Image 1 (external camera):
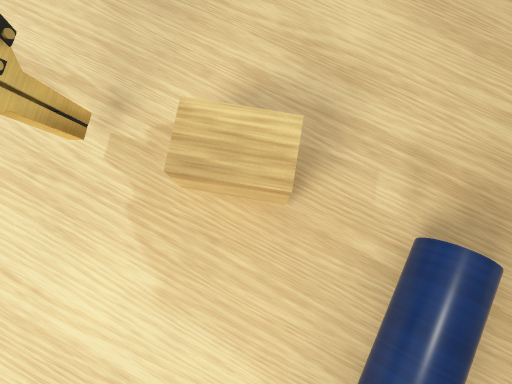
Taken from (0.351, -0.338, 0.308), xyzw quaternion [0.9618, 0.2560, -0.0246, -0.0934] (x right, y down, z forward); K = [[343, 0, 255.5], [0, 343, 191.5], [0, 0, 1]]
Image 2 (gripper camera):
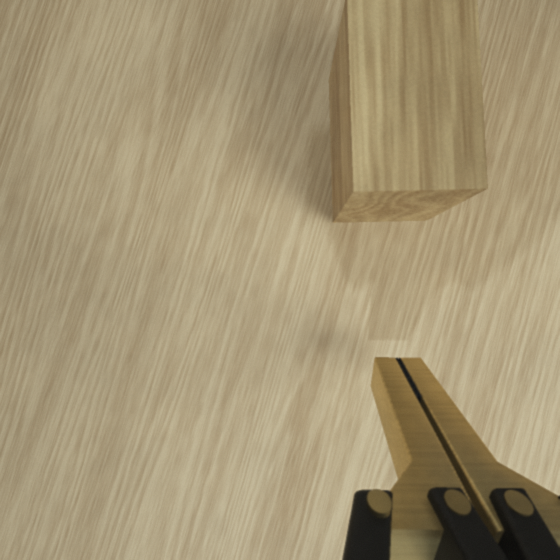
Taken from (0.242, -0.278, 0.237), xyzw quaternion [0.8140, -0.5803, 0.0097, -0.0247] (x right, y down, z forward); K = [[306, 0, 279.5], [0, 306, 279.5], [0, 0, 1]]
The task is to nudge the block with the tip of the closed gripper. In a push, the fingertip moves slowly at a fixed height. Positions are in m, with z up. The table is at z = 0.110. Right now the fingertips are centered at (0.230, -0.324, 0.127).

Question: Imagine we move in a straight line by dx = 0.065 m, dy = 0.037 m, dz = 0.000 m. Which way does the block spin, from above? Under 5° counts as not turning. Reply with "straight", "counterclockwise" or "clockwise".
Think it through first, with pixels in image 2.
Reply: The push goes from (395, 372) to (354, 167).
In image 2, it goes mostly up.
The center of mass is at (393, 123).
The push's line passes left of the center of mass.
Pushing up, left of the center of mass, turns it clockwise.
Answer: clockwise
